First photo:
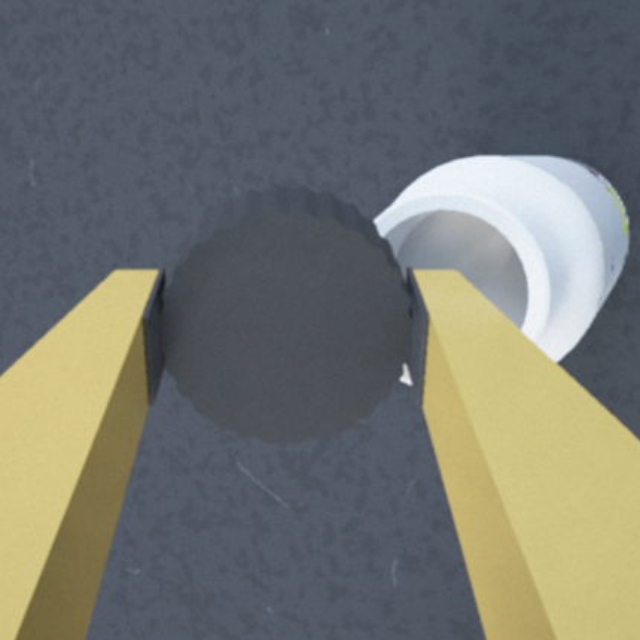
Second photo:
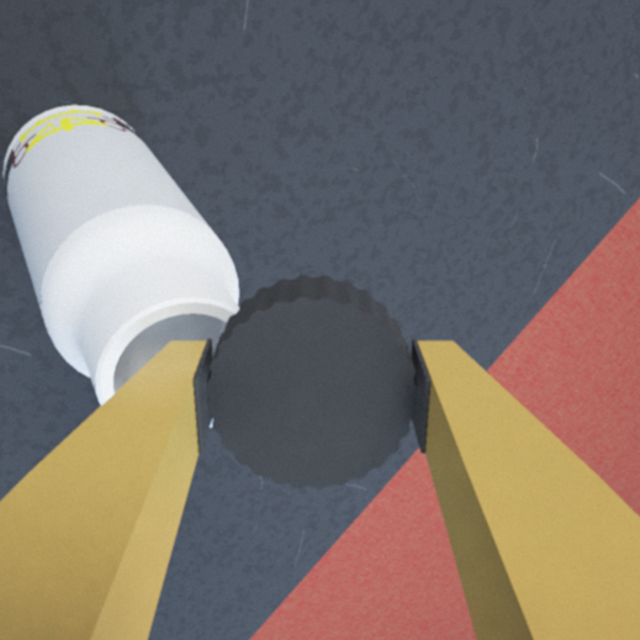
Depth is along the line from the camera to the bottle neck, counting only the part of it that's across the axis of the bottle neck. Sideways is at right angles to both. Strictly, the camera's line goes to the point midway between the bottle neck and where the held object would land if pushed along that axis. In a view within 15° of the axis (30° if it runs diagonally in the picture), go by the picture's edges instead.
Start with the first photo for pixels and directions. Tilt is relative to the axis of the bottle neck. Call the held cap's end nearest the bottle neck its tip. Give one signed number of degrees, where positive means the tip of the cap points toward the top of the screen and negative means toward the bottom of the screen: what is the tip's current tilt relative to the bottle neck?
23

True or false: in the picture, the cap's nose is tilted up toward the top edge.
True

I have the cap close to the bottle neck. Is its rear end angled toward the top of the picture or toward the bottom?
Bottom

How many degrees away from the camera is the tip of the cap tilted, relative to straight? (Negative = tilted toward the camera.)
16°

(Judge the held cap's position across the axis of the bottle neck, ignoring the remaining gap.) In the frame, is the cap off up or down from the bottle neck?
up

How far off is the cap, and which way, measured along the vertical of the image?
9.3 mm toward the top

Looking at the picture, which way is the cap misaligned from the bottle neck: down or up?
Up

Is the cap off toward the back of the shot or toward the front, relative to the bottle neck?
Toward the back

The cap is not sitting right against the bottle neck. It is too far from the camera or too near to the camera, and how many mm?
Too far from the camera, by 21.6 mm.

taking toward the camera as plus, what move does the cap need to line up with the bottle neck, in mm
+21.6 mm
